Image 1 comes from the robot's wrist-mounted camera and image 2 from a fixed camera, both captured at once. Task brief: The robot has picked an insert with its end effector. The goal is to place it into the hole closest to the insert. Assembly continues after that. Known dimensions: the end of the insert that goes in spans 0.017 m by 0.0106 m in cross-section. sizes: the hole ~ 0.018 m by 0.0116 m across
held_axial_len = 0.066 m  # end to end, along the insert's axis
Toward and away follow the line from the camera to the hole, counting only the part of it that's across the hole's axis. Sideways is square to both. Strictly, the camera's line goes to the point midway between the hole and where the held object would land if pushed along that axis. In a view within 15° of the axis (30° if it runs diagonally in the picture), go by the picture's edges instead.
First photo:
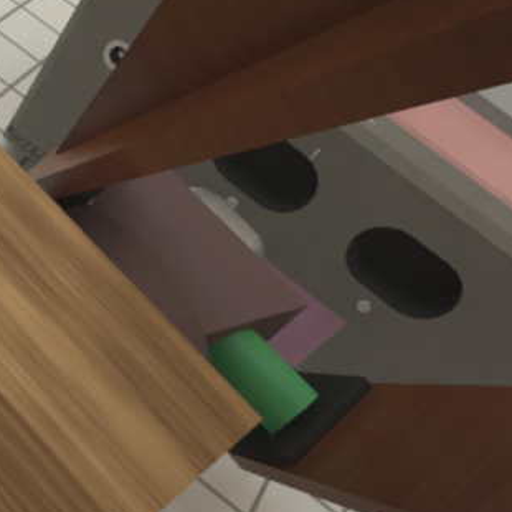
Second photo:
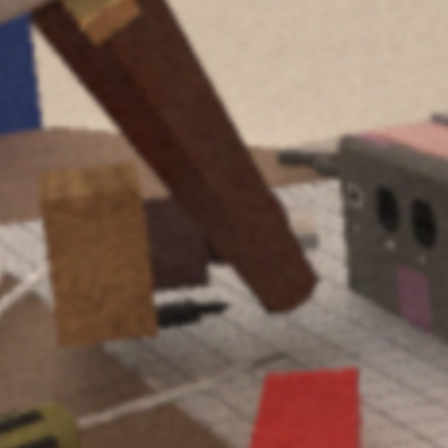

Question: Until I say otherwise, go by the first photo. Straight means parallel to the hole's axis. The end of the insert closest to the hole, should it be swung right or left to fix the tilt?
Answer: It should be swung left.

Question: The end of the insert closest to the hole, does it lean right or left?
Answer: It leans right.

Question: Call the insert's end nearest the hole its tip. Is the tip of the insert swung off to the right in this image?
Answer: Yes.

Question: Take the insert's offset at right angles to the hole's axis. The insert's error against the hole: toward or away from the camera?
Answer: Away

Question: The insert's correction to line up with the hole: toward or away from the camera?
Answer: Toward

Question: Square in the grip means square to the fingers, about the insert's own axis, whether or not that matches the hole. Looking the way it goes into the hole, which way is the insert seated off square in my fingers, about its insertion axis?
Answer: Counterclockwise
